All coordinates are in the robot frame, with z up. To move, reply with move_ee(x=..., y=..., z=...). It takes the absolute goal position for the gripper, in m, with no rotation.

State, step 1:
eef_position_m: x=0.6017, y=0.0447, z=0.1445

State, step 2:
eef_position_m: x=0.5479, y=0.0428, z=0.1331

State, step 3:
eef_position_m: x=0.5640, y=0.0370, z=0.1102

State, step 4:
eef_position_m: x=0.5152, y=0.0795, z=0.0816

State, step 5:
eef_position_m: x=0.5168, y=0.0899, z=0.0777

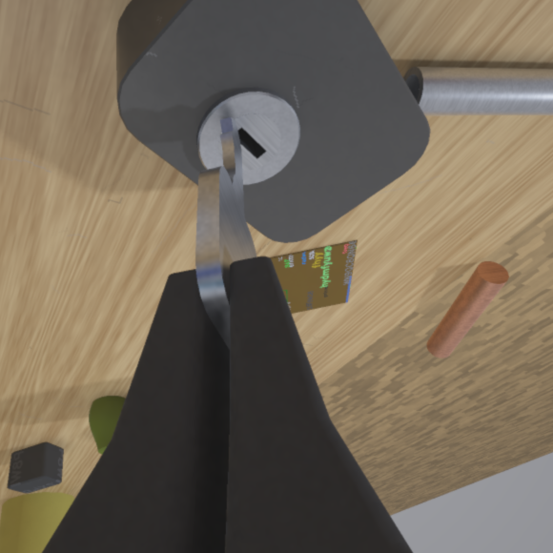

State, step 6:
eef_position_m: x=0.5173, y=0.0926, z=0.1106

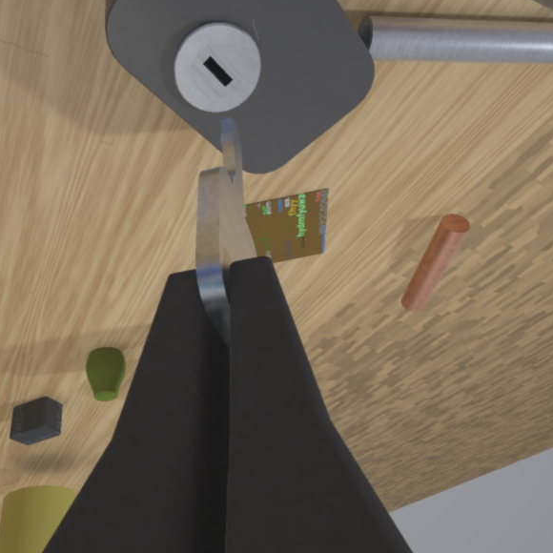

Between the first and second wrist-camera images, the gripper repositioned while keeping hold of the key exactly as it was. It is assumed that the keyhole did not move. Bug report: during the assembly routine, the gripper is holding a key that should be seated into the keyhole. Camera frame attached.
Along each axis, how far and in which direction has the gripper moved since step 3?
x=-0.0467, y=0.0556, z=0.0004
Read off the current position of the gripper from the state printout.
x=0.5173, y=0.0926, z=0.1106
